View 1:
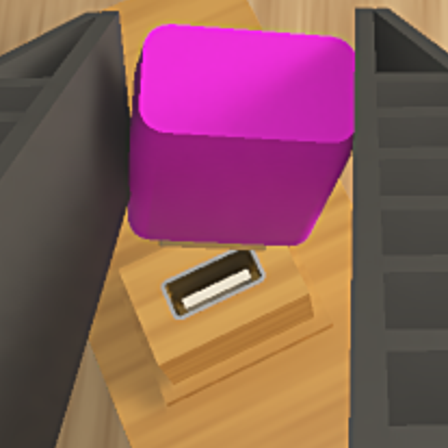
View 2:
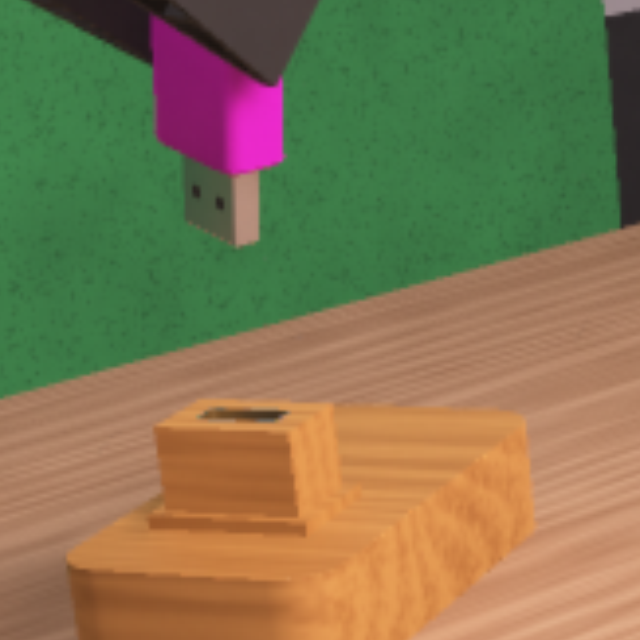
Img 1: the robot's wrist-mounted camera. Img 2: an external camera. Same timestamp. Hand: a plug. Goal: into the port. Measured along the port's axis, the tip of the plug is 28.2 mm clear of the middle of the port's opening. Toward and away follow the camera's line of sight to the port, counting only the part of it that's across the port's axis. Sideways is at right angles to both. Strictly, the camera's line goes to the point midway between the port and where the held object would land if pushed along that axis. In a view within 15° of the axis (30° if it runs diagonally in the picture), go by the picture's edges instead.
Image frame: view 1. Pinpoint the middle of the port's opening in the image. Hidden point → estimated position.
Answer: (213,281)
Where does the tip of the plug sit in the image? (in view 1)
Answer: (213,230)
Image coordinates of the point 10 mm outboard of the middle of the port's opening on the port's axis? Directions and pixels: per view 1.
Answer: (203,259)
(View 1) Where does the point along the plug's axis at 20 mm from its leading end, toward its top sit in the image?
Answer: (228,171)
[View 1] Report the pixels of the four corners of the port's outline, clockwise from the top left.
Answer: (163,284), (248,245), (263,277), (177,317)
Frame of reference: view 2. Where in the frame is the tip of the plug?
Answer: (222,231)
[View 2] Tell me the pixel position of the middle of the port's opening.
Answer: (243,415)
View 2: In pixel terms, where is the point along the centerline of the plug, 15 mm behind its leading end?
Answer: (219,131)
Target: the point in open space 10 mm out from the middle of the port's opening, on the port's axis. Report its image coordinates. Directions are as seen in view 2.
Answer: (234,349)
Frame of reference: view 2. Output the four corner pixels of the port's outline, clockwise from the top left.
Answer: (197,418), (213,408), (289,411), (273,421)
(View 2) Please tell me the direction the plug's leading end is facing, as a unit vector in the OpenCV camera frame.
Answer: [-0.07, 0.86, 0.51]
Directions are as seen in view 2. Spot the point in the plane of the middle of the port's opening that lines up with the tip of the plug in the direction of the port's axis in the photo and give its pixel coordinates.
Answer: (247,422)
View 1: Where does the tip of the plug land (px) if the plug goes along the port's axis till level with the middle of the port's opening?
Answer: (239,296)
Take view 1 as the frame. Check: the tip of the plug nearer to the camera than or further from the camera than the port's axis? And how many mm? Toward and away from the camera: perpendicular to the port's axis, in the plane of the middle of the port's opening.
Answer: 3.4 mm nearer
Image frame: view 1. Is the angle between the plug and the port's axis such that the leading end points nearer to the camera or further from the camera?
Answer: Further
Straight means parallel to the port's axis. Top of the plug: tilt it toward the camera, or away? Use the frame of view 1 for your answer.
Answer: Away
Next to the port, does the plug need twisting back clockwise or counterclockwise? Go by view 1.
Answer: counterclockwise
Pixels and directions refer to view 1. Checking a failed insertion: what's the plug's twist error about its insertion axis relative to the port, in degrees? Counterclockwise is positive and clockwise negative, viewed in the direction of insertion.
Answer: -26°
